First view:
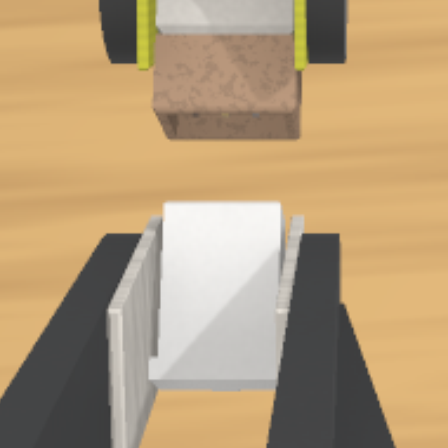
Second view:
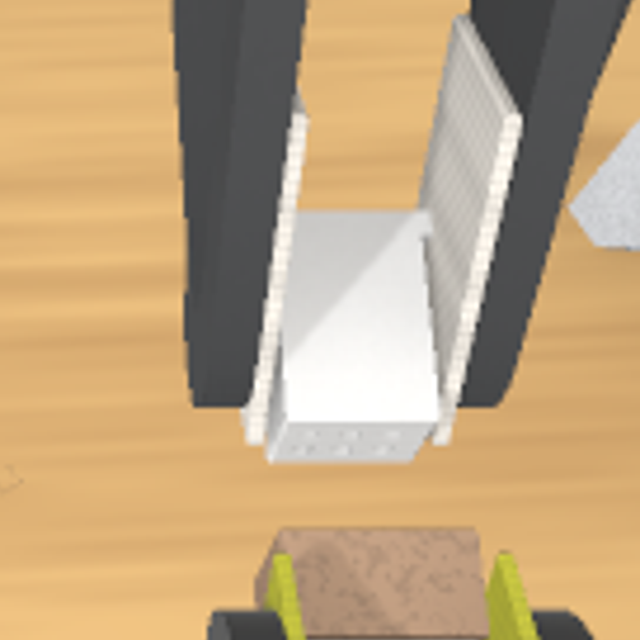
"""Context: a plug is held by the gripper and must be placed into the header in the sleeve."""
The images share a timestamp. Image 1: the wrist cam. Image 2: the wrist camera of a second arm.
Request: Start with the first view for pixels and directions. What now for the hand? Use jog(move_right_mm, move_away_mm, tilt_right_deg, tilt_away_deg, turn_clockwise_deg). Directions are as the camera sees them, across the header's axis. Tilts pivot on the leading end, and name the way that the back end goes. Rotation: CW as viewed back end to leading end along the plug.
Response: jog(0.0, 0.0, 0, 0, 0)

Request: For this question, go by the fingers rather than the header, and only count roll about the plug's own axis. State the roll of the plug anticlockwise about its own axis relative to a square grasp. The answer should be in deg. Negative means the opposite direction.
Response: 0
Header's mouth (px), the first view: [228, 126]
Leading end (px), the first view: [226, 210]
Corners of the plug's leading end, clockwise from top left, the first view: [164, 200], [280, 200], [285, 219], [174, 219]
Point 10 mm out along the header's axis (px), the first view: [226, 226]
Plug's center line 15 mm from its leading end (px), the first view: [222, 365]
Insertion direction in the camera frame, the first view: [0.00, -0.95, 0.30]
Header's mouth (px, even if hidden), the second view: [360, 552]
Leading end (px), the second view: [351, 443]
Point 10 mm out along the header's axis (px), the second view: [349, 423]
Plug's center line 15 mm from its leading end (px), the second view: [335, 261]
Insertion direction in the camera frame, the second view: [0.00, 0.94, -0.35]
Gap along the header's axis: 8.4 mm
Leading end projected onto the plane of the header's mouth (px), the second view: [360, 552]
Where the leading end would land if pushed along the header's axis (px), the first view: [228, 126]

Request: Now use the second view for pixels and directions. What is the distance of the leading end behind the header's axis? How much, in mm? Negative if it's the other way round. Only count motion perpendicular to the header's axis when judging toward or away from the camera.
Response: 0.0
